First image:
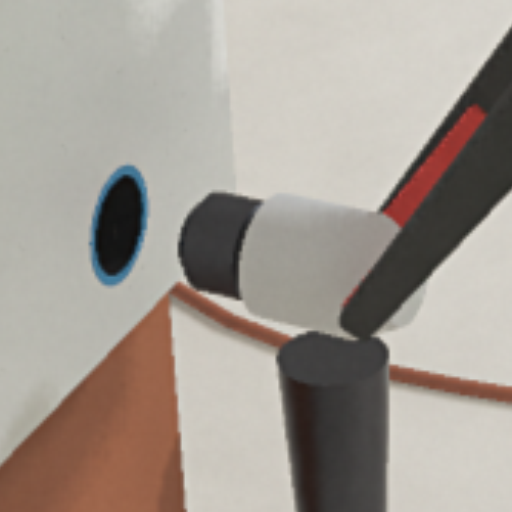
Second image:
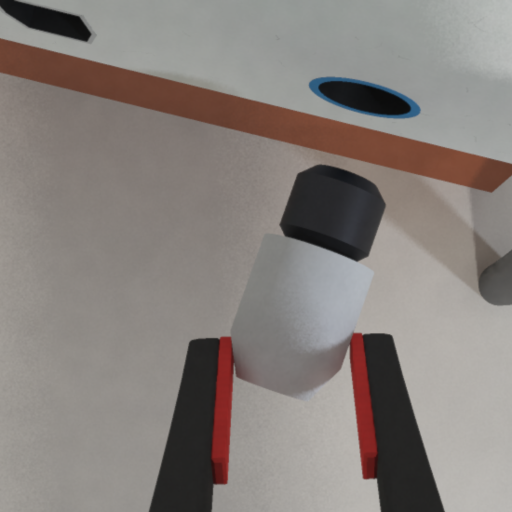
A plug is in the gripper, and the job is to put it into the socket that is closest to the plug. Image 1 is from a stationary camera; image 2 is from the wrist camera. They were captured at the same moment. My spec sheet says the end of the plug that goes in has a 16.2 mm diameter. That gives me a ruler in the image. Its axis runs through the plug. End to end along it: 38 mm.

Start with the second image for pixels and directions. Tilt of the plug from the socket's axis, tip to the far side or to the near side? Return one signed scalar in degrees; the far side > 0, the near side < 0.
0
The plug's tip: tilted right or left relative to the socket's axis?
right
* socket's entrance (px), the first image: (119, 225)
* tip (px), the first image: (197, 238)
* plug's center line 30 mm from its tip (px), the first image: (360, 275)
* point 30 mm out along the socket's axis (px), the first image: (288, 254)
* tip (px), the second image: (346, 177)
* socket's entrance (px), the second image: (364, 98)
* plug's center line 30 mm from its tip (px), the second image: (288, 342)
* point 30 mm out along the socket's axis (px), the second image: (323, 267)
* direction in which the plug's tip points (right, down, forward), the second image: [0.33, -0.94, 0.03]
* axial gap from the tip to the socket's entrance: 14.0 mm
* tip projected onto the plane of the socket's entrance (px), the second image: (365, 98)
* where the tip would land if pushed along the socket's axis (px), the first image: (119, 224)
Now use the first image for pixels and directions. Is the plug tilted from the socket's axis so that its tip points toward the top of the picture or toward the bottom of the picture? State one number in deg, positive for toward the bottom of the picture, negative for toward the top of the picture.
-3
